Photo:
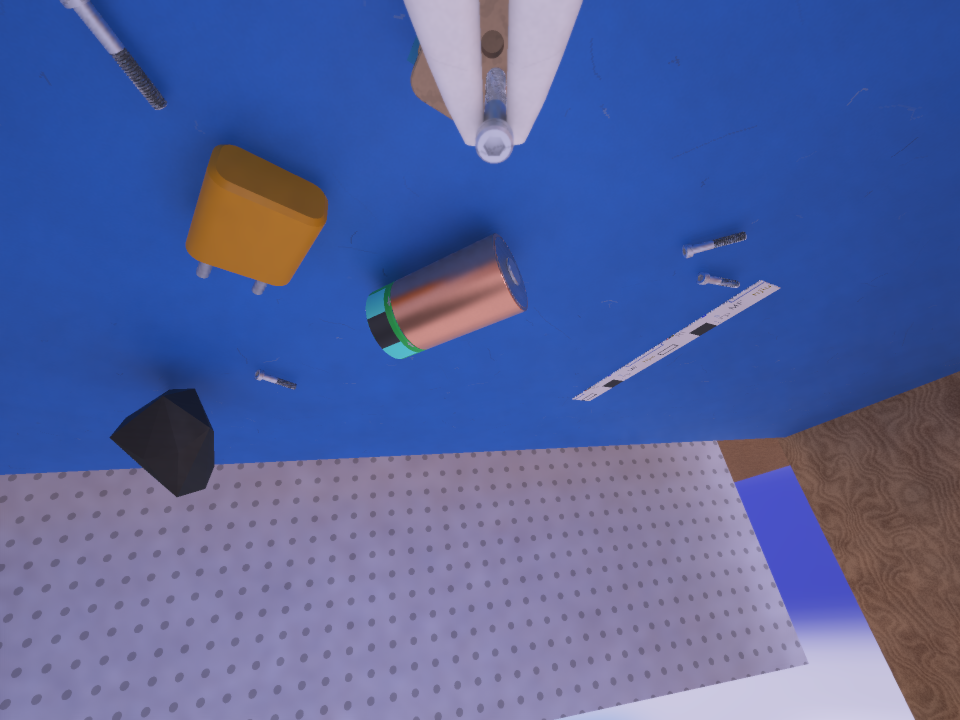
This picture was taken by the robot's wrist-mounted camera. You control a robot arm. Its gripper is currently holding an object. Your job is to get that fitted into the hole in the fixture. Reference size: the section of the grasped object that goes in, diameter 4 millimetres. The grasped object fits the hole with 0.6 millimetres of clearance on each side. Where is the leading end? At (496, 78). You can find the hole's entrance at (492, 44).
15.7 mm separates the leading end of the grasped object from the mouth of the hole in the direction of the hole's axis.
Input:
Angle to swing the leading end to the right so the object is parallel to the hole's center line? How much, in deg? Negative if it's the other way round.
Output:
0
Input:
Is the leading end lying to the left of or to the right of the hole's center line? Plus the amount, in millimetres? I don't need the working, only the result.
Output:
0.9 mm right
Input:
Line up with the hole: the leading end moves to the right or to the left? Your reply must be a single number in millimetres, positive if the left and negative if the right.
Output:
0.9
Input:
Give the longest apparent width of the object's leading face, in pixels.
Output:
23
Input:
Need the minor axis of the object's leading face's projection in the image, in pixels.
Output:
20
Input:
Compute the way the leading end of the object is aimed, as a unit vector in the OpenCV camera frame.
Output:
[0.04, -0.83, 0.56]
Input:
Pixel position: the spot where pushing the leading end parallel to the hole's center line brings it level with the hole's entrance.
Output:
(496, 46)
